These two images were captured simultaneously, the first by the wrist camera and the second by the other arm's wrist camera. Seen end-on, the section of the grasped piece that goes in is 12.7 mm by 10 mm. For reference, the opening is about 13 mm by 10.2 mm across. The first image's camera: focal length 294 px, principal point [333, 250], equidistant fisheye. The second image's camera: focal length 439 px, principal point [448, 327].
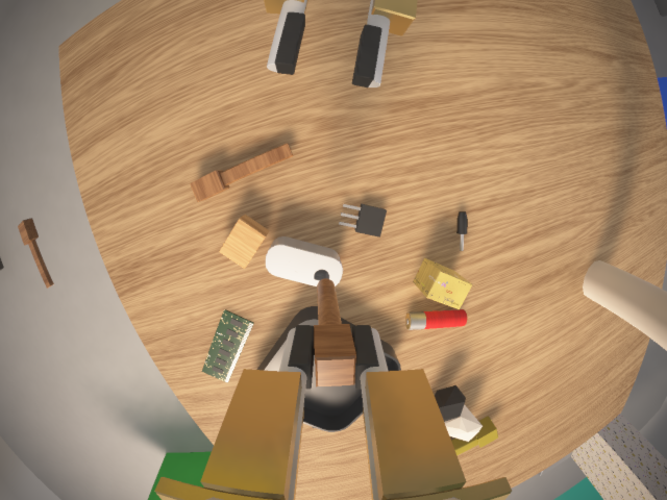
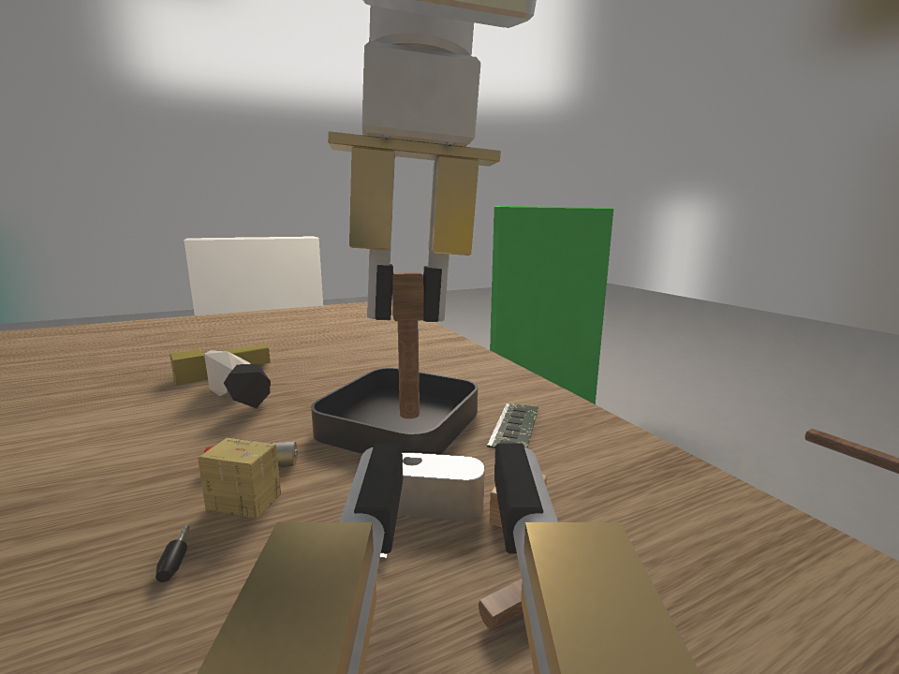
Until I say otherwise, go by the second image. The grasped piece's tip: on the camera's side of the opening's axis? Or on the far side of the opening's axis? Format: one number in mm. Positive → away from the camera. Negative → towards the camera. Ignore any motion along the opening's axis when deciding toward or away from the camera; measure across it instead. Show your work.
The second image: tip at [409, 415], opening at [412, 460]
The first image: tip at [325, 286], opening at [321, 276]
Let g be the gap along the axis, d the offset away from the second image's camera, and s the offset to the right in the second image
s ≈ -1.2 mm
In the second image it looks 27.9 mm out along the axis: 0.86 g + 0.51 d = 27.9
In the first image it looks 7.1 mm out along the axis: 0.35 g + 0.92 d - 0.15 s = 7.1
Solving: g = 36.1 mm, d = -6.2 mm
Answer: -6.2
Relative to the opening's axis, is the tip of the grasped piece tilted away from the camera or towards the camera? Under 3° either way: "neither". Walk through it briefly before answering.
If it were straight, the grasped piece would be seen about 65° from end-on
It's seen about 67° from end-on
Its tail end leans 67 - 65 = 2° away from the camera, so its tip points towards the camera
Answer: neither
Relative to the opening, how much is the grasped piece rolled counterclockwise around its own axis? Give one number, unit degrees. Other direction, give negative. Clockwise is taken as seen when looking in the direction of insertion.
16
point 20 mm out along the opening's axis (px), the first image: [322, 285]
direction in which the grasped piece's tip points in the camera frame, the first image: [-0.07, -0.31, 0.95]
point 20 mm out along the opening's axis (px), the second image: [411, 433]
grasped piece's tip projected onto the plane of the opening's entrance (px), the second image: [410, 465]
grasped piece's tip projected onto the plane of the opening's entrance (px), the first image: [323, 269]
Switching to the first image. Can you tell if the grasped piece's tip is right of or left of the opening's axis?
right
